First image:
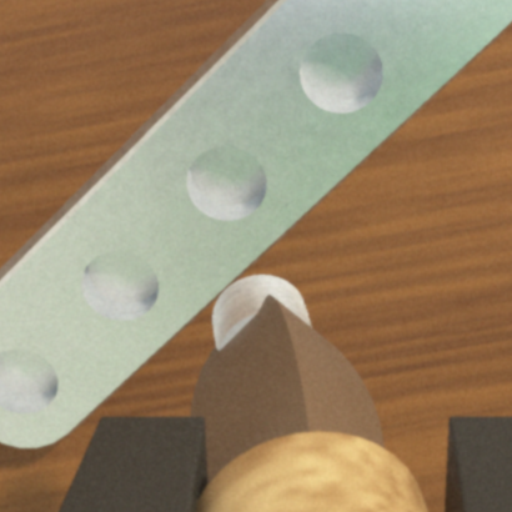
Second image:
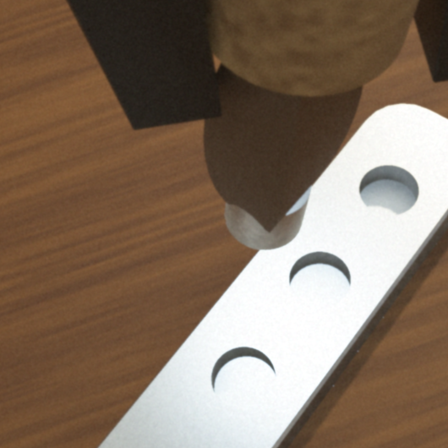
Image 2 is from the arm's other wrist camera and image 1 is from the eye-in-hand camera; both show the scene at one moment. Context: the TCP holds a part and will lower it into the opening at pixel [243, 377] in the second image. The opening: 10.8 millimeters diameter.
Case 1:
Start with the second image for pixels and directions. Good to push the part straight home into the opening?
No. Tilt the part's rear end 9 deg left, pivoting on its leading end. Move the part 7 mm left and 4 mm closer to the camera. Then guide it straight in.
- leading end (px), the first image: (259, 315)
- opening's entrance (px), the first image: (226, 183)
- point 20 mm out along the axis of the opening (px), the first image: (214, 246)
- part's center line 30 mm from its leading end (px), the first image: (299, 492)
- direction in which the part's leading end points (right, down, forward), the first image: [-0.15, -0.40, 0.90]
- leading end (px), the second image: (263, 217)
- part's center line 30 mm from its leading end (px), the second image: (294, 53)
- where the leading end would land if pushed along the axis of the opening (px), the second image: (279, 347)
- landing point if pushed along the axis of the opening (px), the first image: (275, 155)
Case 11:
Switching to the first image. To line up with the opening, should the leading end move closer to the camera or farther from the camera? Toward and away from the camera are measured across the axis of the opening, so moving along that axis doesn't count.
farther
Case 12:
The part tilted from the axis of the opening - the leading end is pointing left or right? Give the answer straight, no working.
left
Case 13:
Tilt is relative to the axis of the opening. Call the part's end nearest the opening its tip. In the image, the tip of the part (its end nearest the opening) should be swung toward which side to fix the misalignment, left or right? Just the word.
right
